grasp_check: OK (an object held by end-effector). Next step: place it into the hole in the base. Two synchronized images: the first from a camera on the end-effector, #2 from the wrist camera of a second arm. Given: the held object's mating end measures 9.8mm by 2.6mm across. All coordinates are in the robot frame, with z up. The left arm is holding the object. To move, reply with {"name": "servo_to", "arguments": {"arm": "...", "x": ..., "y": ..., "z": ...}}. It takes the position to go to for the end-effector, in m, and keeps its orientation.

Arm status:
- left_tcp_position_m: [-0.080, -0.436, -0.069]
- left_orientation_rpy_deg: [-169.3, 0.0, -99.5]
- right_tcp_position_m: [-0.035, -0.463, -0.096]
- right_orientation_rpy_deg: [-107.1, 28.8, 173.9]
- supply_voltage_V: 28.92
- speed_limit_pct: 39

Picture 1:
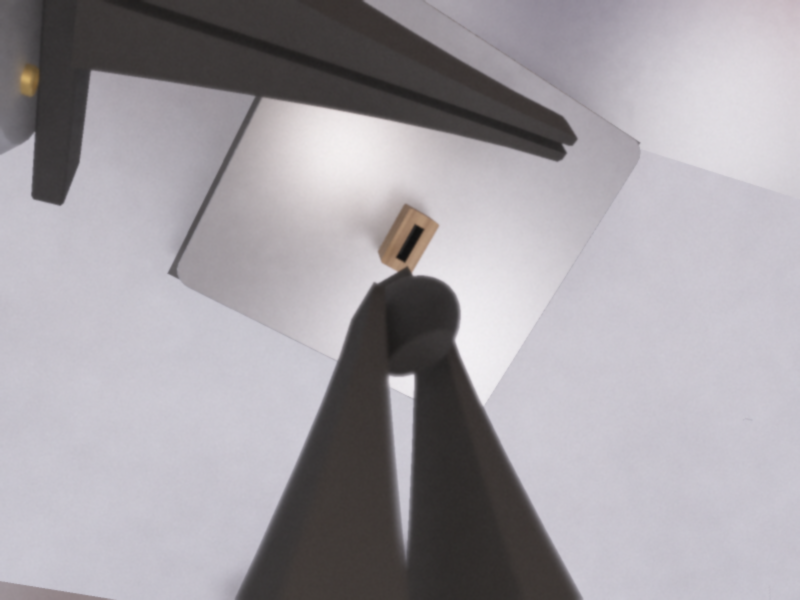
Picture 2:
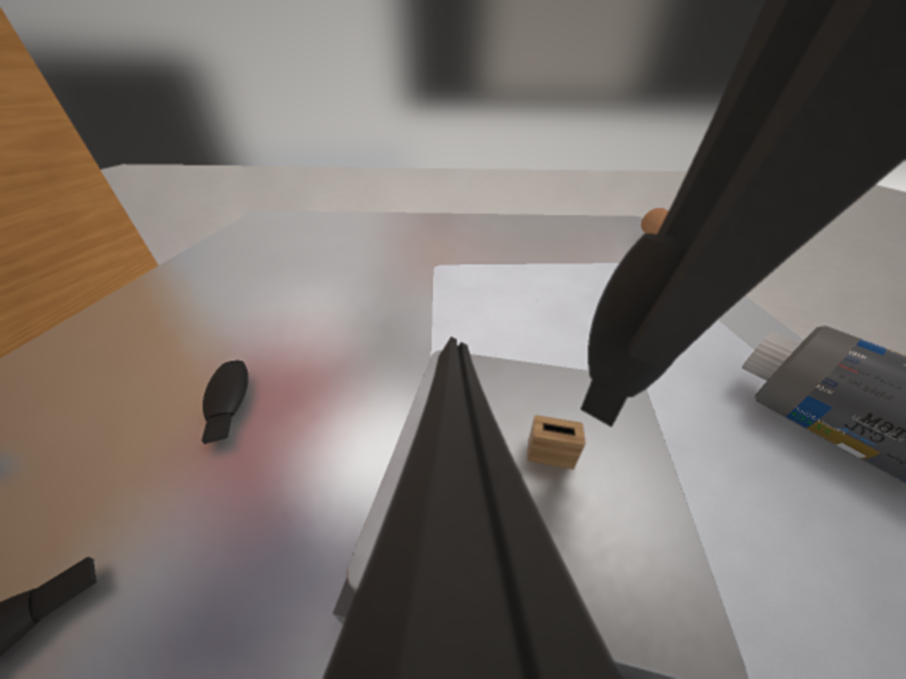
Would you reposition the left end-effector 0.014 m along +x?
{"name": "servo_to", "arguments": {"arm": "left", "x": -0.066, "y": -0.436, "z": -0.069}}

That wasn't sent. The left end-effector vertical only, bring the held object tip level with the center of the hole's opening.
{"name": "servo_to", "arguments": {"arm": "left", "x": -0.080, "y": -0.436, "z": -0.080}}
